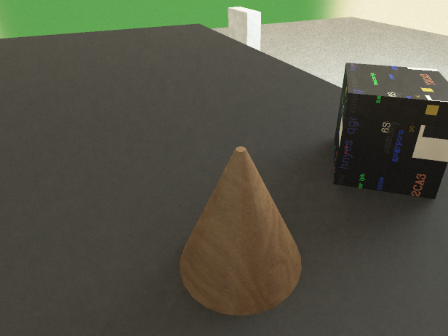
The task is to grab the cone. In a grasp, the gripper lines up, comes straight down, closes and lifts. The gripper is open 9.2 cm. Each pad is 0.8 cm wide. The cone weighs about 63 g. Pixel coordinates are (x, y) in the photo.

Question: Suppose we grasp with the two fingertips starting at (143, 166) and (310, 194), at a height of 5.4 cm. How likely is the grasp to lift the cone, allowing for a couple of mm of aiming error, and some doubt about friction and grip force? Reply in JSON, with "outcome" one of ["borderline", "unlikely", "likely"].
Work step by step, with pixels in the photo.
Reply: Way in: clear.
The fingers overlap it by 2.1 cm from their tips.
Width at the pads: 2.2 cm
Once gripped, the pads press on it about 25° from head-on.
Weight: about 63 g
Center of mass: (240, 232), 0.1 cm horizontally from the middle of where it's gripped
The pads can hold that.
Answer: {"outcome": "likely"}
